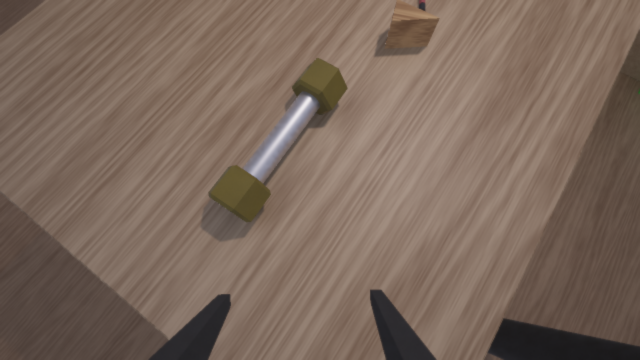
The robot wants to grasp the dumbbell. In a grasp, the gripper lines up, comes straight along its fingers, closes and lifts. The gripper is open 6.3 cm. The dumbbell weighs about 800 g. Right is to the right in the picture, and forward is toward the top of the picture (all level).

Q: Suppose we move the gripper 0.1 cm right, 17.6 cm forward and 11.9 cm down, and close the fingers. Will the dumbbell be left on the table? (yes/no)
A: yes

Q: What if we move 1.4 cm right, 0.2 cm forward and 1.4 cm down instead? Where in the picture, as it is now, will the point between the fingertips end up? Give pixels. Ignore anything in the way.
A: [330, 291]
